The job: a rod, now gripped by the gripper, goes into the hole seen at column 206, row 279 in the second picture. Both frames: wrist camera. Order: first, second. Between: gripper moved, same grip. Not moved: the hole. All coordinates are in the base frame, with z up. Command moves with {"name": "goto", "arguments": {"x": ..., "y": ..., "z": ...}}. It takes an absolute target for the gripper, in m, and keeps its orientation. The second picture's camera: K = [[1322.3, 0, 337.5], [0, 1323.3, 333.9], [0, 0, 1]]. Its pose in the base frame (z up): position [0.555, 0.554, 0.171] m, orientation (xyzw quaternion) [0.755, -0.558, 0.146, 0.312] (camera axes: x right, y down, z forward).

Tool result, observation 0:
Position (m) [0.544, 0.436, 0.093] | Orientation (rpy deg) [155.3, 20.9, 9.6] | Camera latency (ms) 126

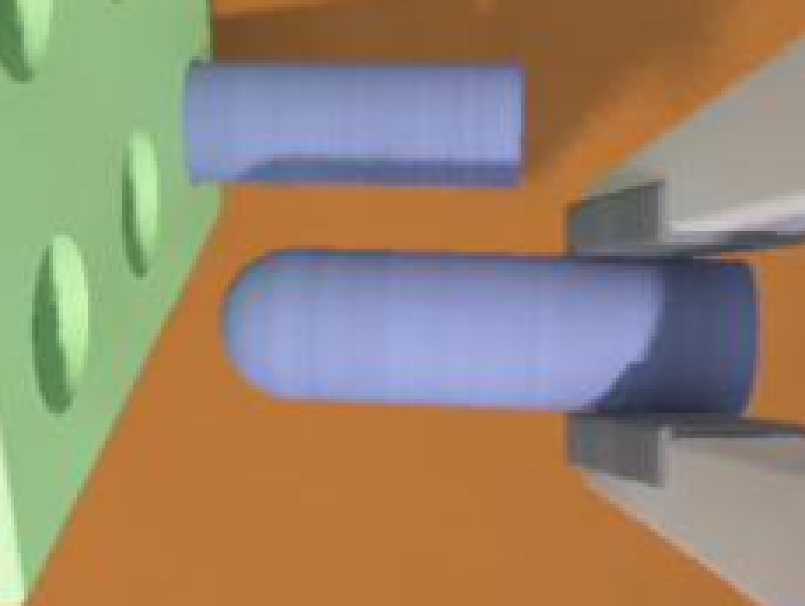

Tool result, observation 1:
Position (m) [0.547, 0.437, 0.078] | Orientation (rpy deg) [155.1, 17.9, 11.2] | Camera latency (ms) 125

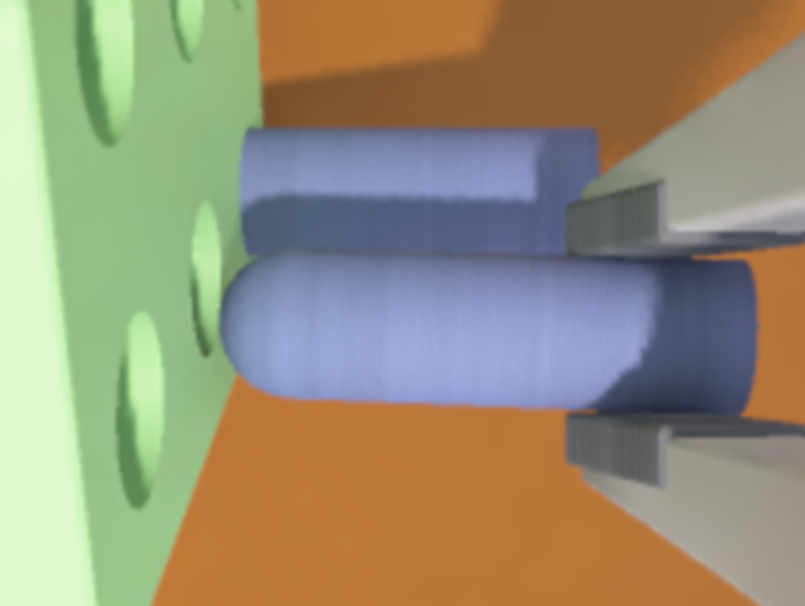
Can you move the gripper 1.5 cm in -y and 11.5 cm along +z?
{"name": "goto", "arguments": {"x": 0.547, "y": 0.422, "z": 0.193}}
